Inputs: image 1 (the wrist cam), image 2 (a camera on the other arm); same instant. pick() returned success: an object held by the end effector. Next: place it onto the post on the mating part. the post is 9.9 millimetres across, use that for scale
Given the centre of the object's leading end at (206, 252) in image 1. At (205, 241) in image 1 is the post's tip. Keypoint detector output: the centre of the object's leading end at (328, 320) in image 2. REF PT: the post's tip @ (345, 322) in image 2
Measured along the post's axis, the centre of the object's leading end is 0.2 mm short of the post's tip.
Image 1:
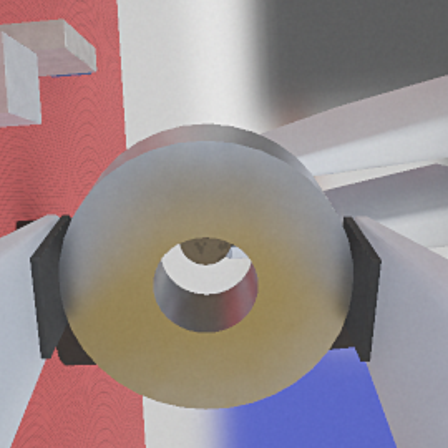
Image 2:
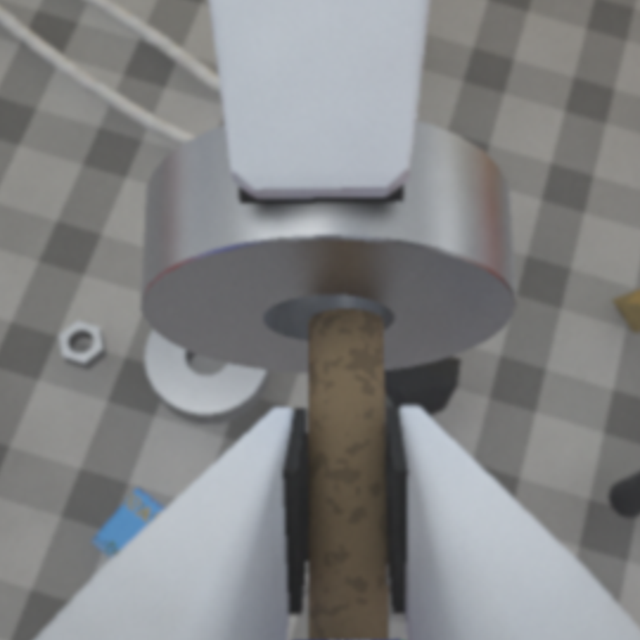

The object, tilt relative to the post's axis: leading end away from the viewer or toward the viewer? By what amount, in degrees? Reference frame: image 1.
0 degrees
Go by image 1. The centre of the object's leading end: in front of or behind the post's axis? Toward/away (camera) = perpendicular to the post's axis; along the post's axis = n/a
Behind
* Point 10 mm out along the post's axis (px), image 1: (204, 261)
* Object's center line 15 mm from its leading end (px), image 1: (205, 286)
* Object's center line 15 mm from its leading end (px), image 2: (328, 215)
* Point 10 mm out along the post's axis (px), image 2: (345, 251)
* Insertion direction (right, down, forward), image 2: [0.01, 0.97, -0.22]
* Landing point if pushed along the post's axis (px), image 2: (328, 321)
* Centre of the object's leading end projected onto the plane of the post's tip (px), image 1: (206, 252)
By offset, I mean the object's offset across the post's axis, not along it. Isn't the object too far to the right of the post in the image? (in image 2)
No
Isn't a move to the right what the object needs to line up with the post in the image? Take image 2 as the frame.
Yes
